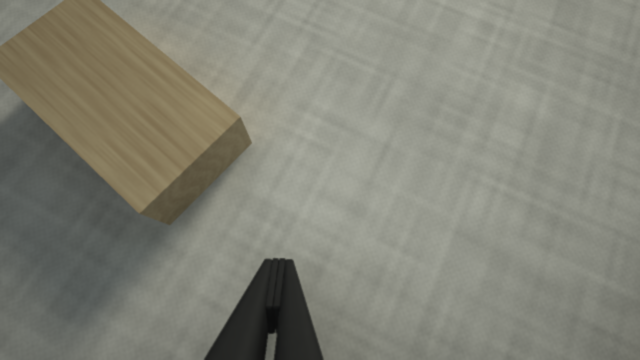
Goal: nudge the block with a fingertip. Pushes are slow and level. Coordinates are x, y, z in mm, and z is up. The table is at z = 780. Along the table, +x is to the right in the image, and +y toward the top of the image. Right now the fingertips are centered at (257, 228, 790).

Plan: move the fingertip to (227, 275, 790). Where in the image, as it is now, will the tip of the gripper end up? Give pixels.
(199, 128)

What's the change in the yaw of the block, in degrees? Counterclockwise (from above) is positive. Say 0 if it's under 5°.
10
